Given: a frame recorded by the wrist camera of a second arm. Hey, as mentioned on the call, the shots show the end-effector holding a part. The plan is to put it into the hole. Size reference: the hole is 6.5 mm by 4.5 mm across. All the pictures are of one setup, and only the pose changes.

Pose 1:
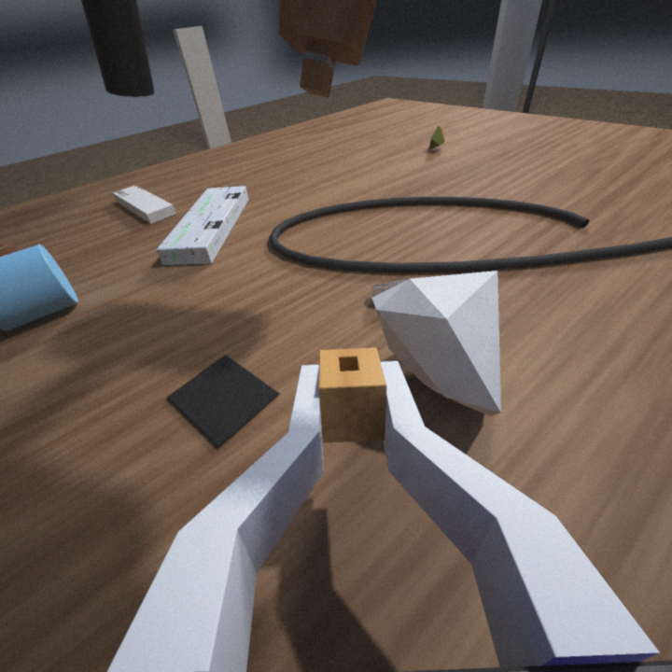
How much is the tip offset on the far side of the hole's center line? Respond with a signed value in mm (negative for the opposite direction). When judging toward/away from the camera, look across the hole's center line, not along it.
-3.8

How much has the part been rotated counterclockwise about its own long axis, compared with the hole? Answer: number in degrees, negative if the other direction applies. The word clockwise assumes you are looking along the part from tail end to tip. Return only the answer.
-13

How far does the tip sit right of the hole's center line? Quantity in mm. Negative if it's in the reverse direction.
-4.6

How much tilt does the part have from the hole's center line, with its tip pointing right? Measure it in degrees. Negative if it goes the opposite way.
-14

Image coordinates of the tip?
(315, 92)

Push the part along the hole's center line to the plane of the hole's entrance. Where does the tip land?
(329, 372)

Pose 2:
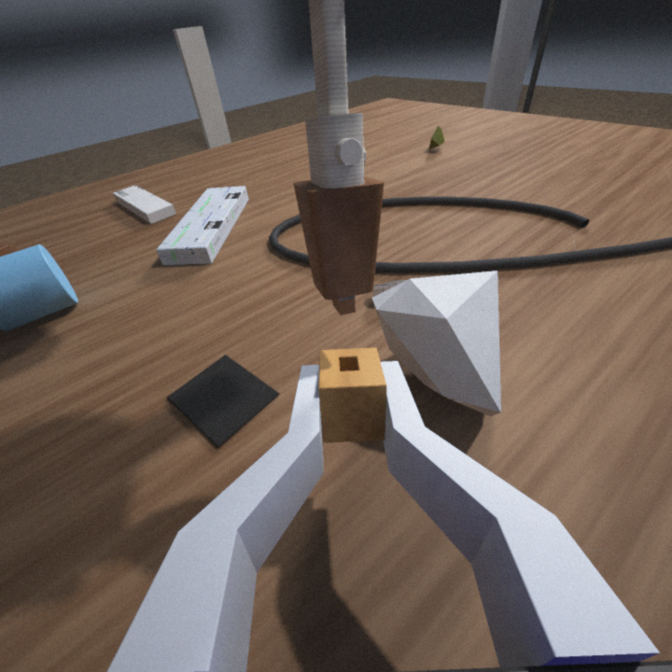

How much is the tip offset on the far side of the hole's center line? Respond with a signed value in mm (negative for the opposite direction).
3.1

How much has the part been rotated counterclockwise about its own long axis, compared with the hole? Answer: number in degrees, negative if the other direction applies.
16

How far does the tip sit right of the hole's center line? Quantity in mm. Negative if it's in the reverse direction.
-0.8

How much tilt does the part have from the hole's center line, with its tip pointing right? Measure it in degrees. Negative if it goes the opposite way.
2

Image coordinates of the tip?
(343, 309)

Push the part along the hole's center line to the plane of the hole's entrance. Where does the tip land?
(345, 356)

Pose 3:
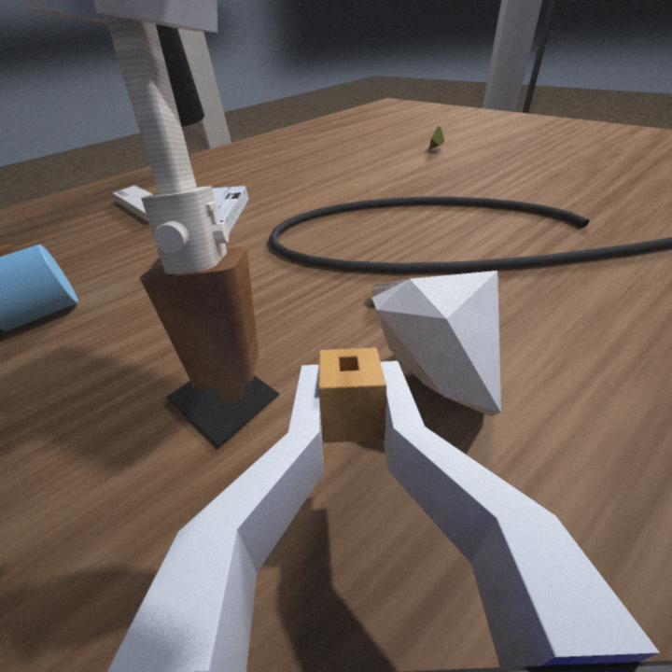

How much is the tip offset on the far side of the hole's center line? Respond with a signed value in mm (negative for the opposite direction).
-10.9

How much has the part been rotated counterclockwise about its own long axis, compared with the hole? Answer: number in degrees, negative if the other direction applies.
2

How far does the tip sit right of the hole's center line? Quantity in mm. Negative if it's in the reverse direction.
-25.7

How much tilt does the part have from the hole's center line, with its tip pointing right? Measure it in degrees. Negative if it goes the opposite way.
3

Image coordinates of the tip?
(234, 393)

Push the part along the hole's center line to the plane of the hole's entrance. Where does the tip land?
(236, 403)

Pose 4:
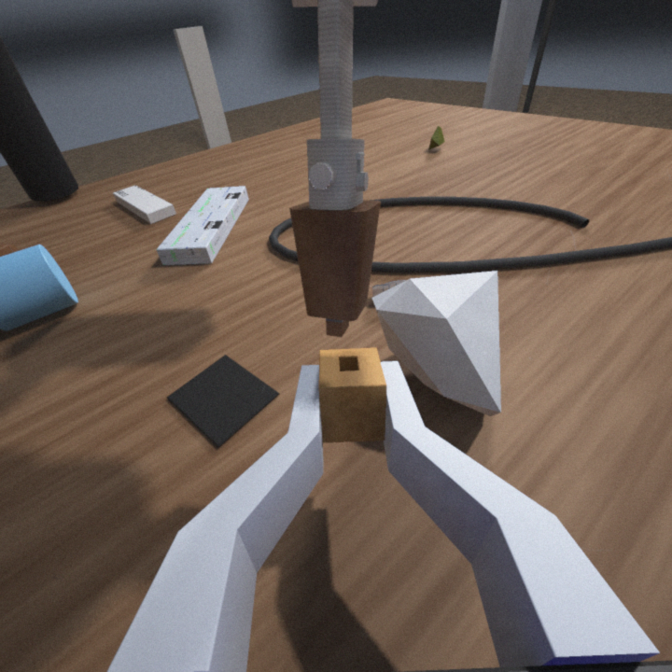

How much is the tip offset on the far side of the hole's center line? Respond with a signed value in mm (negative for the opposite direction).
-0.6

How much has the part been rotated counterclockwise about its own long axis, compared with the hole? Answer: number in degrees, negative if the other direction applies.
-19

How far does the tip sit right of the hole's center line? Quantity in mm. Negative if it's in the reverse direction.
-2.3

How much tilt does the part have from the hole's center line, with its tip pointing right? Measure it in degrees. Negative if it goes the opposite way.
-2

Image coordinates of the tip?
(337, 331)

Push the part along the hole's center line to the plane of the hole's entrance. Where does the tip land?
(339, 364)

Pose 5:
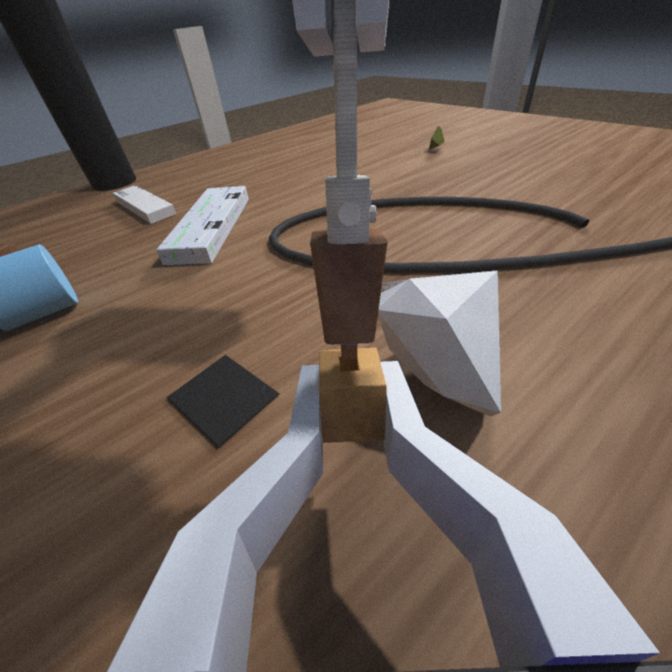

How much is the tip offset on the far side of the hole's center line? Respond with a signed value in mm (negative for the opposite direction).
0.0

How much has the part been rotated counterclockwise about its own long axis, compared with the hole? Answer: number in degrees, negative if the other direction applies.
0

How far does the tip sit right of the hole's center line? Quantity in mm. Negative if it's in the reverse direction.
0.1

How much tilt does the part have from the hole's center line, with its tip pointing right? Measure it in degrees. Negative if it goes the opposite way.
0

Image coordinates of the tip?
(348, 353)

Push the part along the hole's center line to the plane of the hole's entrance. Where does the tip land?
(348, 363)

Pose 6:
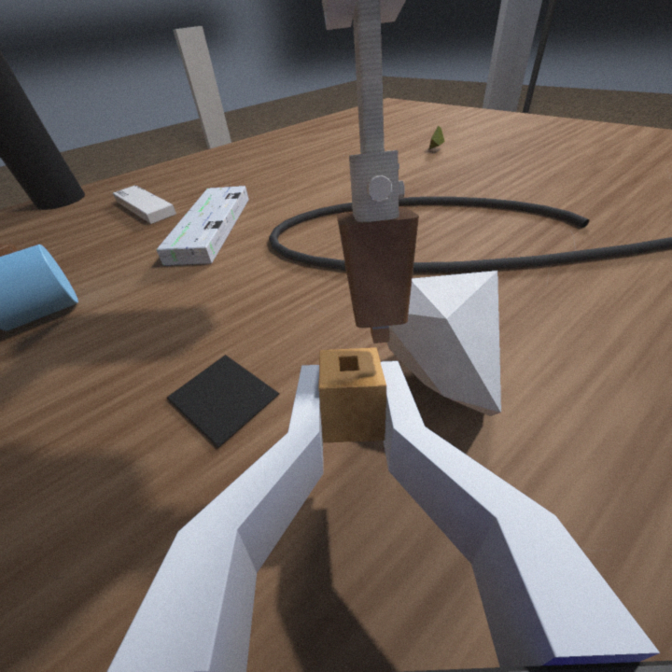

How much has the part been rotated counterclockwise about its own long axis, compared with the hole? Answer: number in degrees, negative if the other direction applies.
0

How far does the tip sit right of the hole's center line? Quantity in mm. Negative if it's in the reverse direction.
7.4

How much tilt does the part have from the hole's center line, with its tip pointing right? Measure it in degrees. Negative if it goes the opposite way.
3

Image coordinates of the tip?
(379, 337)

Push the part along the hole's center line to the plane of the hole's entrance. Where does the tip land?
(379, 362)

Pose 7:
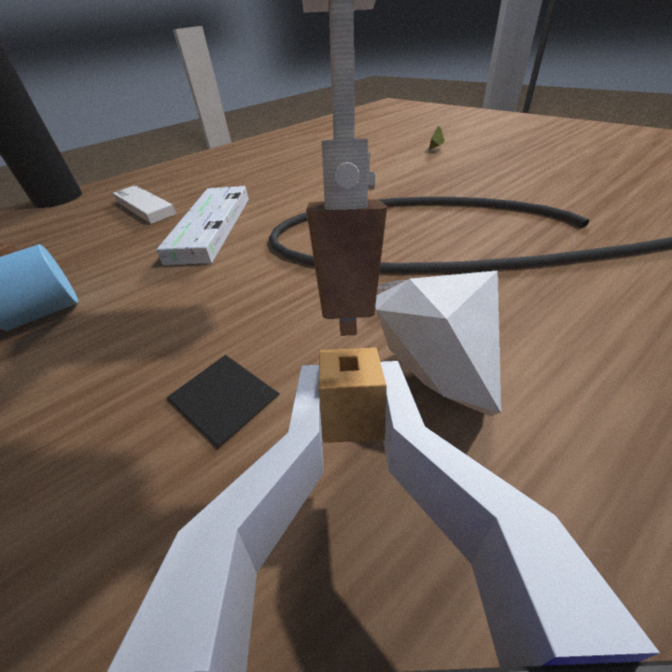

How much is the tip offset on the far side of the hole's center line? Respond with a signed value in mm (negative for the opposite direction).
0.0

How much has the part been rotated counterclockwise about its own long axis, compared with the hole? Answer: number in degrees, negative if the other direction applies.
0

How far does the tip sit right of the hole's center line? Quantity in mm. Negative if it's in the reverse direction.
0.0

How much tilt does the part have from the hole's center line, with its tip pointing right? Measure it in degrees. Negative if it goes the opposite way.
0

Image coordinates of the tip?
(347, 330)

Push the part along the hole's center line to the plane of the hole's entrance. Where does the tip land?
(348, 363)

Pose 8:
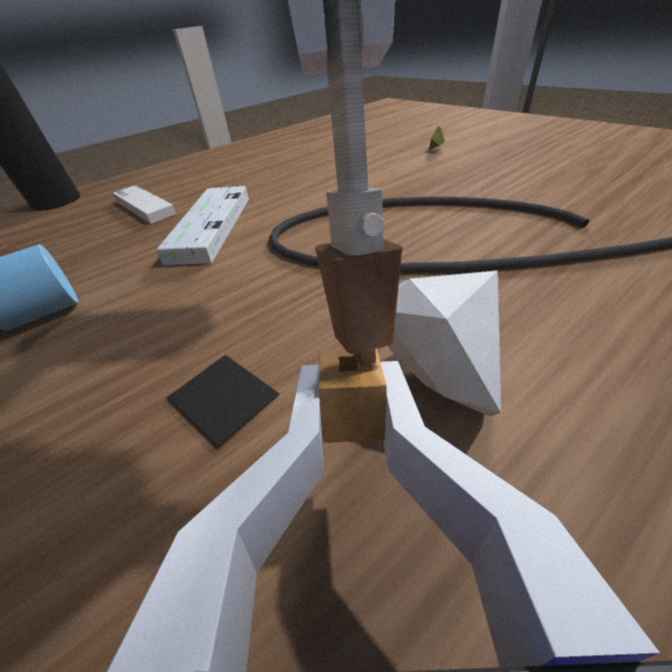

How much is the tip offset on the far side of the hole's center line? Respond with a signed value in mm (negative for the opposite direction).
1.1

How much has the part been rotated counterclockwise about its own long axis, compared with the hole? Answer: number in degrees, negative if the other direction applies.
18

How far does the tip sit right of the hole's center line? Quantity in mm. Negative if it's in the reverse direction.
3.9

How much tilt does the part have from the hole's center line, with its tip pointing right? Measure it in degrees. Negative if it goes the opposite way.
4

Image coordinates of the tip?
(364, 359)

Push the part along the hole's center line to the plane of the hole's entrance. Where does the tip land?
(364, 360)
